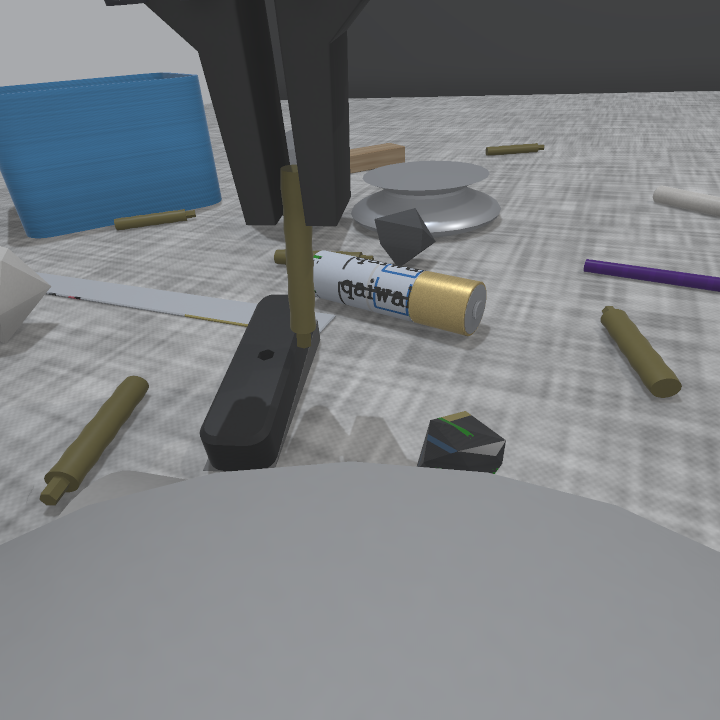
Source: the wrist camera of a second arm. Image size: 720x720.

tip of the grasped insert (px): x=304, y=344
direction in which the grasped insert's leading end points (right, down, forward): [0.00, 0.84, 0.54]
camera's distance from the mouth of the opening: 14.3 cm
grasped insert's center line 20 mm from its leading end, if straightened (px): x=293, y=279
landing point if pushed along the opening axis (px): x=305, y=353

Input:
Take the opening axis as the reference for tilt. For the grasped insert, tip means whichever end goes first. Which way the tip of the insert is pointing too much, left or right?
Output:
It points too much to the left.

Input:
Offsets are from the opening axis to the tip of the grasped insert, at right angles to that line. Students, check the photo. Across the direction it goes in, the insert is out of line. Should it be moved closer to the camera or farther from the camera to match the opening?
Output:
Farther

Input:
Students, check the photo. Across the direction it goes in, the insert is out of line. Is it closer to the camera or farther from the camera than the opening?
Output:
Closer

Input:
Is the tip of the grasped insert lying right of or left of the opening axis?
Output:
right

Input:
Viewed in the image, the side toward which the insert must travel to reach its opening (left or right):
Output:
Left

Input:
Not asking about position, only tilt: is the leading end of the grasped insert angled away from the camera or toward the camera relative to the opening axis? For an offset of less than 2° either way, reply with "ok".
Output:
toward

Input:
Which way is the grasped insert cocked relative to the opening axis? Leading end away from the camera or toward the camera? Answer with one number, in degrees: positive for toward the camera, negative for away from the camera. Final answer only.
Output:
6

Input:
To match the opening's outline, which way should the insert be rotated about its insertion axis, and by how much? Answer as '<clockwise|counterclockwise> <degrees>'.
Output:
clockwise 13

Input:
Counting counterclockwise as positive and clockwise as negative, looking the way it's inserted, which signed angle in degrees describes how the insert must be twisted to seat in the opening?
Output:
-13°
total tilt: 8°
